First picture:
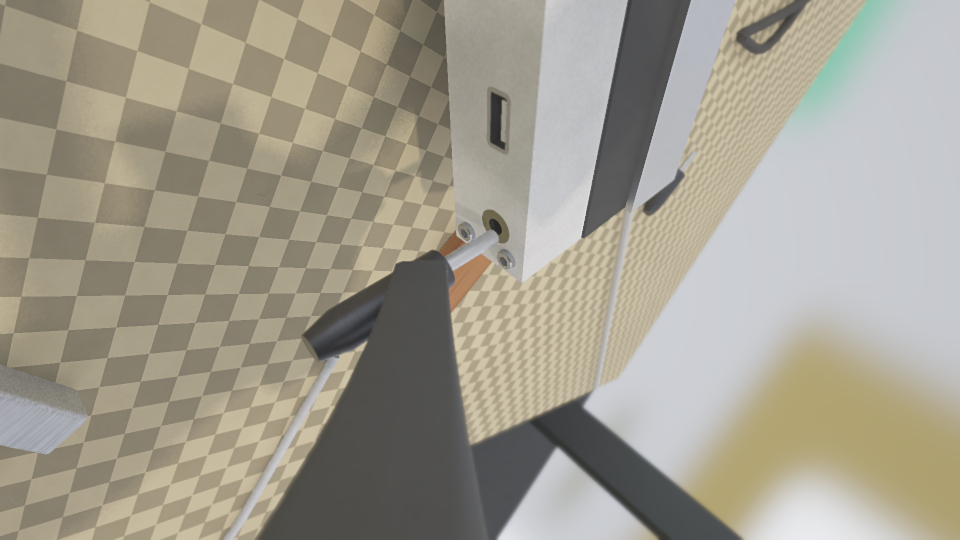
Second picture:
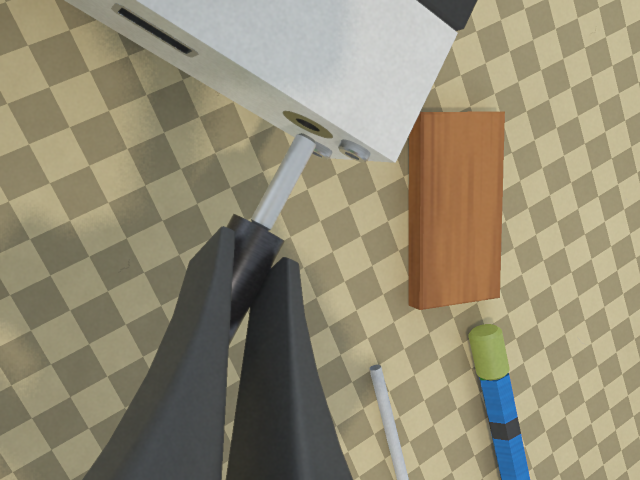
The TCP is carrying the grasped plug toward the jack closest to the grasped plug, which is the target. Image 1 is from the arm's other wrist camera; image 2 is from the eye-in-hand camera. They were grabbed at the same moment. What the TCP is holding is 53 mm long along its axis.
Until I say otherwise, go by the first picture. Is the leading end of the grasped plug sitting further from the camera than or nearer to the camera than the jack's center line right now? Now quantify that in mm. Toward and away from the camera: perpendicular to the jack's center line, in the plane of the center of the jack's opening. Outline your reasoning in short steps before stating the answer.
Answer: The first picture: tip at (494, 235), jack at (495, 226)
The second picture: tip at (307, 137), jack at (307, 124)
Let g be the gap along the axis, d the offset away from the first picture's camera, and s the offset downward in the first picture
s ≈ 1.8 mm
In the first picture it looks 1.4 mm out along the axis: 0.84 g + 0.54 d = 1.4
In the second picture it looks 1.0 mm across the axis (right is positive): 0.52 d + 0.85 s = 1.0
Solving: g = 2.3 mm, d = -1.0 mm
Final answer: Nearer, 1.0 mm
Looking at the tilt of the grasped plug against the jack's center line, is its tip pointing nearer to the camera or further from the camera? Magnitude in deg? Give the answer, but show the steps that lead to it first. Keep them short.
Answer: If it were straight, the grasped plug would be seen about 58° from end-on
It's seen about 57° from end-on
Its rear end leans 58 - 57 = 1° nearer to the camera, so its tip points further from the camera
Final answer: Further, 1 degree
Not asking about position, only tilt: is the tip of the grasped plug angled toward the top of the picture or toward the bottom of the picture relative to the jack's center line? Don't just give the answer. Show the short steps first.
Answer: Tip at (494, 235)
50 mm back along its center line: (322, 341)
If it were straight, that would be at (325, 348)
The difference has a component of 7.8 px toward the top of the picture
At about 4.82 px/mm, that's 7.8 / 4.82 = 1.6 mm
Its rear end leans asin(1.6 / 50) = 2° that way, so its tip points toward the bottom of the picture
Final answer: Down
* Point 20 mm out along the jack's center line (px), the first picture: (437, 264)
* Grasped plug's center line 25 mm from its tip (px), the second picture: (240, 263)
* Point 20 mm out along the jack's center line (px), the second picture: (258, 225)
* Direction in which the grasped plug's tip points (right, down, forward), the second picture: [0.47, -0.88, 0.06]
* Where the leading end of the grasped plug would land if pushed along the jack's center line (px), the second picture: (313, 125)
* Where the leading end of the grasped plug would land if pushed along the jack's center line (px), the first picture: (501, 231)
